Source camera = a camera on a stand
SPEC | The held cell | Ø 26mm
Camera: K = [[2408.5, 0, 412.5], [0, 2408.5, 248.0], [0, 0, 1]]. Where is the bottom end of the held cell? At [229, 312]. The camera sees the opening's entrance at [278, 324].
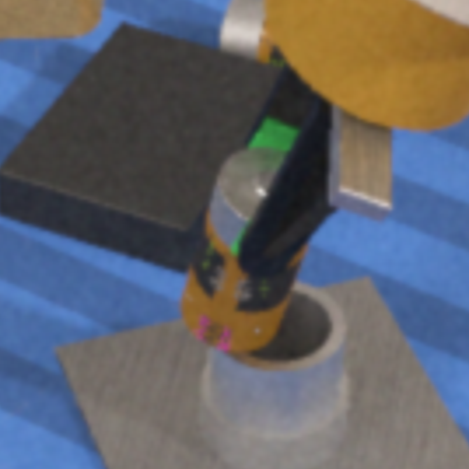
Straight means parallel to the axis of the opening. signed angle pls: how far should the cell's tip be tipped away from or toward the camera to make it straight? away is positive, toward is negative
-9°
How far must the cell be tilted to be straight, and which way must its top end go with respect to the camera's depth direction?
9 degrees, top end away from the camera
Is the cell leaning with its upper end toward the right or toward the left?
Its upper end is leaning toward the right.
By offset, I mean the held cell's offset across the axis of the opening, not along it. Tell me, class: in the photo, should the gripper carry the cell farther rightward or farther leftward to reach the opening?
It should carry it farther rightward.
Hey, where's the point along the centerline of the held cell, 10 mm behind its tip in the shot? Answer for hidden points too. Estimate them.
[238, 288]
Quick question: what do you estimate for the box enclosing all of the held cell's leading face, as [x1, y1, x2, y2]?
[180, 272, 279, 353]
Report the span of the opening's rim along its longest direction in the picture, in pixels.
108 px
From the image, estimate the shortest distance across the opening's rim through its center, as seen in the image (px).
73 px
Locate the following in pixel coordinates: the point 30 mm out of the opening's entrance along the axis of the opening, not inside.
[282, 236]
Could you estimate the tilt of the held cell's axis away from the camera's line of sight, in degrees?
39 degrees
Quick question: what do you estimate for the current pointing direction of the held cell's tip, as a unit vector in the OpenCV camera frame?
[-0.26, 0.62, 0.74]
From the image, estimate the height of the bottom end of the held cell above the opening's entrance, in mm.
3 mm
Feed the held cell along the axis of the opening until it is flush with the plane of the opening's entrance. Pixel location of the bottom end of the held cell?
[229, 320]
